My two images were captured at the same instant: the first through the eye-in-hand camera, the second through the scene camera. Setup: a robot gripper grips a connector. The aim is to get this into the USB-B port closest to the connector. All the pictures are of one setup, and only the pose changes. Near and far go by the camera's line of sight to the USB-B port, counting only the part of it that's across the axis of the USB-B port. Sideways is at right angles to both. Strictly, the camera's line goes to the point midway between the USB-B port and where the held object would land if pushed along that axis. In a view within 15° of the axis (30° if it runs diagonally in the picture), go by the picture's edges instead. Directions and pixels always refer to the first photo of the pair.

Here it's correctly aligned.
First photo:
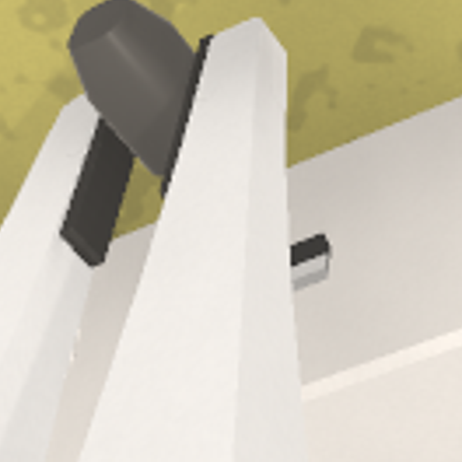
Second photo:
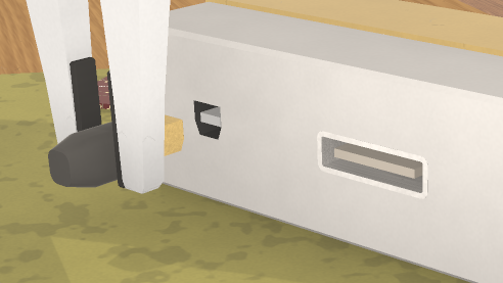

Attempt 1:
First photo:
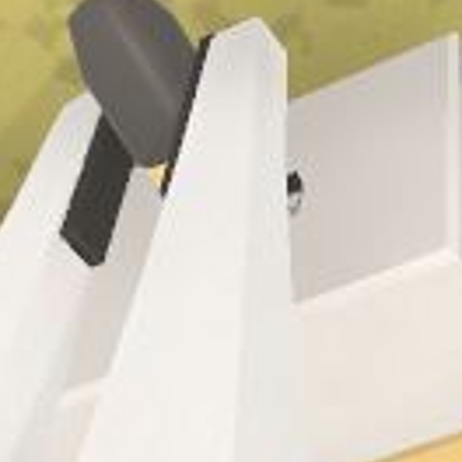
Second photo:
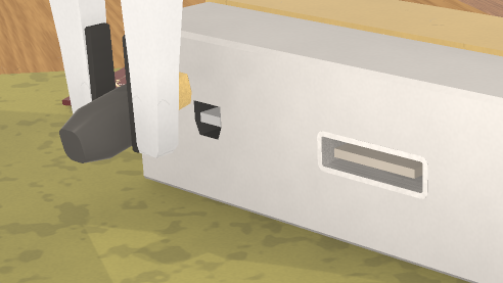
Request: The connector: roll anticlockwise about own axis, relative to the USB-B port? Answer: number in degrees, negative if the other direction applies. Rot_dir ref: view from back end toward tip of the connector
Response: 0

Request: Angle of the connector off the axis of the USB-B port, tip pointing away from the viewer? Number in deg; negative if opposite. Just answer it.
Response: -10
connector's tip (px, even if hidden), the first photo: x=239, y=220
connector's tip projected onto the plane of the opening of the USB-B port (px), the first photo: x=270, y=257

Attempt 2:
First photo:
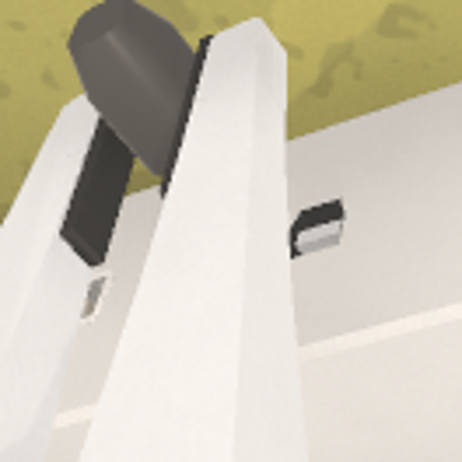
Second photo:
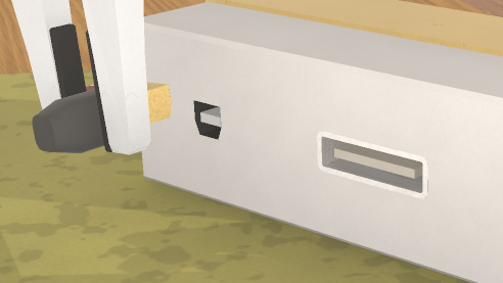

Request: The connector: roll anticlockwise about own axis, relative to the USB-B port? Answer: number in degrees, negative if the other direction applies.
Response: 6

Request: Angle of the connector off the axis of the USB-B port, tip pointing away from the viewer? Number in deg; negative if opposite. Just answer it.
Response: 0
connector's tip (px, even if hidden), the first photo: x=251, y=207
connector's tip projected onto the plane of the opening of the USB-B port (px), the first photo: x=309, y=276

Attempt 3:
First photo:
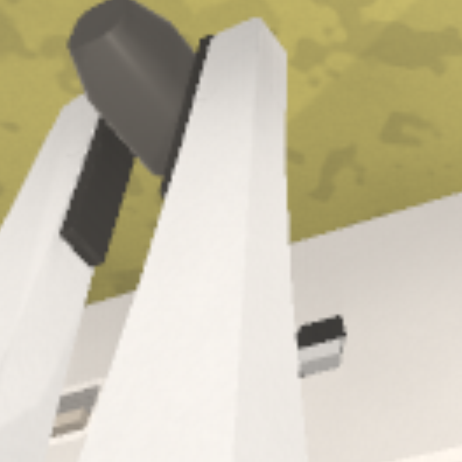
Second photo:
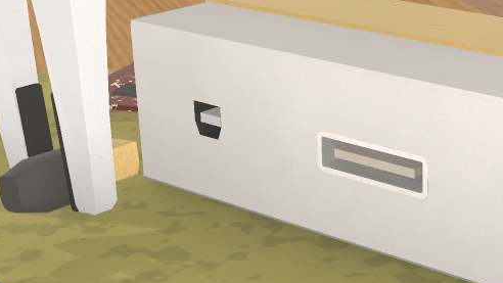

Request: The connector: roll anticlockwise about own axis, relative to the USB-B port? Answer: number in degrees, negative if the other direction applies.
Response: 6

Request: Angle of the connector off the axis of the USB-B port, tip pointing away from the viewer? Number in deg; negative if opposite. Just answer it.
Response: 0
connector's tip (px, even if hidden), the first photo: x=251, y=207
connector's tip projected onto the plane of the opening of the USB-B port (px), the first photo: x=342, y=317

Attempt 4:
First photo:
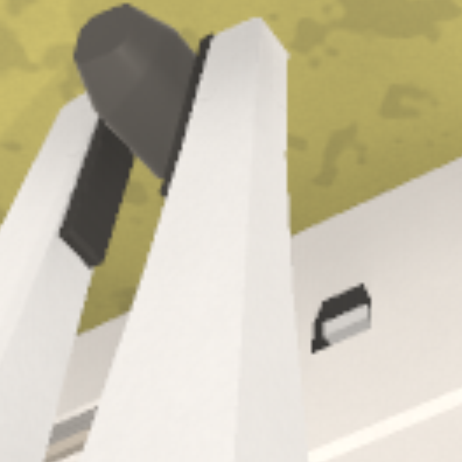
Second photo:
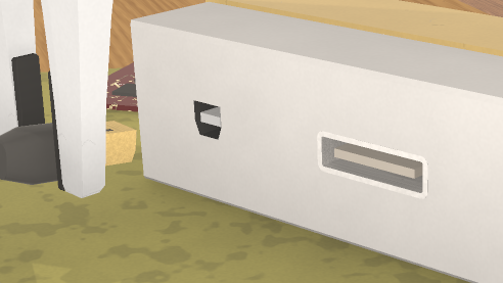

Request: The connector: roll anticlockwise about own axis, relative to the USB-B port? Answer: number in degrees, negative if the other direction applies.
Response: -3

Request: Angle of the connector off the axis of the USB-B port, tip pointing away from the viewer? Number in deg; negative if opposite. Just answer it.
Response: 8
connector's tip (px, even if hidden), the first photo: x=249, y=199
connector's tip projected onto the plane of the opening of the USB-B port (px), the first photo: x=351, y=315
